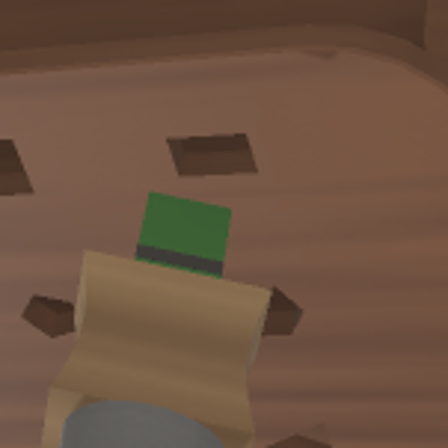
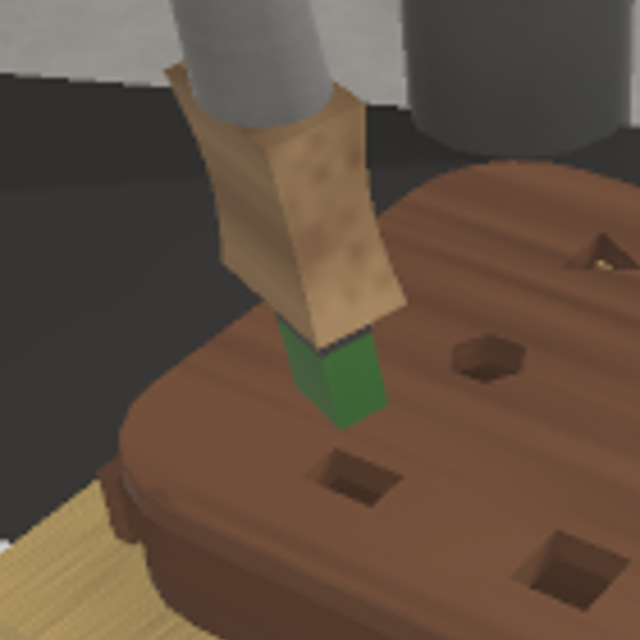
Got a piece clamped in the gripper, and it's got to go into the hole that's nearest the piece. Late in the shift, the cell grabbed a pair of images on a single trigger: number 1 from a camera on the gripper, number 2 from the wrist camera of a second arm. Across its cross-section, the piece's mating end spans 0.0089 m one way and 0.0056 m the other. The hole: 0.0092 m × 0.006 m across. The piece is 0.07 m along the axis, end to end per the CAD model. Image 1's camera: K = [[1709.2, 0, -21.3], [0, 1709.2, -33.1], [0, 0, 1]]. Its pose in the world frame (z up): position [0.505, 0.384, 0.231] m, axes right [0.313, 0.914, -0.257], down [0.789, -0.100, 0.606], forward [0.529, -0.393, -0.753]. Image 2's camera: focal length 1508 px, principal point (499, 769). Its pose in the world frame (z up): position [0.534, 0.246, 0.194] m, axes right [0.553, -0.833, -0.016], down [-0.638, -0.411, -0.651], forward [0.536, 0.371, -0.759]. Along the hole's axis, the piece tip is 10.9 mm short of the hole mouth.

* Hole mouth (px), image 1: (212, 155)
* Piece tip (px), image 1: (186, 218)
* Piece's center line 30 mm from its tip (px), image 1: (148, 426)
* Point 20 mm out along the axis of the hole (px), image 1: (182, 289)
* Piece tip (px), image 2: (342, 398)
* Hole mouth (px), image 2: (352, 476)
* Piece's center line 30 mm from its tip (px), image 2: (268, 112)
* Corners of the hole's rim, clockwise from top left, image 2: (301, 477), (335, 447), (404, 476), (370, 507)
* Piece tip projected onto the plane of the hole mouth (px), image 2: (352, 484)
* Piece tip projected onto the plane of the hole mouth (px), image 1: (202, 148)
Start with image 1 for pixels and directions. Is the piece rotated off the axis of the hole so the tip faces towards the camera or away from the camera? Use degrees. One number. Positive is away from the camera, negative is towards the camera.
+7
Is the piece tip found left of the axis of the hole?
Yes
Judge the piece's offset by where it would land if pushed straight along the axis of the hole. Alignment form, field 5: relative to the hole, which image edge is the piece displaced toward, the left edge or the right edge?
Left edge
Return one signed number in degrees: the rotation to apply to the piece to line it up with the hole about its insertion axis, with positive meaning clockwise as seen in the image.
-22
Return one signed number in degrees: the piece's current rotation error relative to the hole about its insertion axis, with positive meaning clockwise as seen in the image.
22
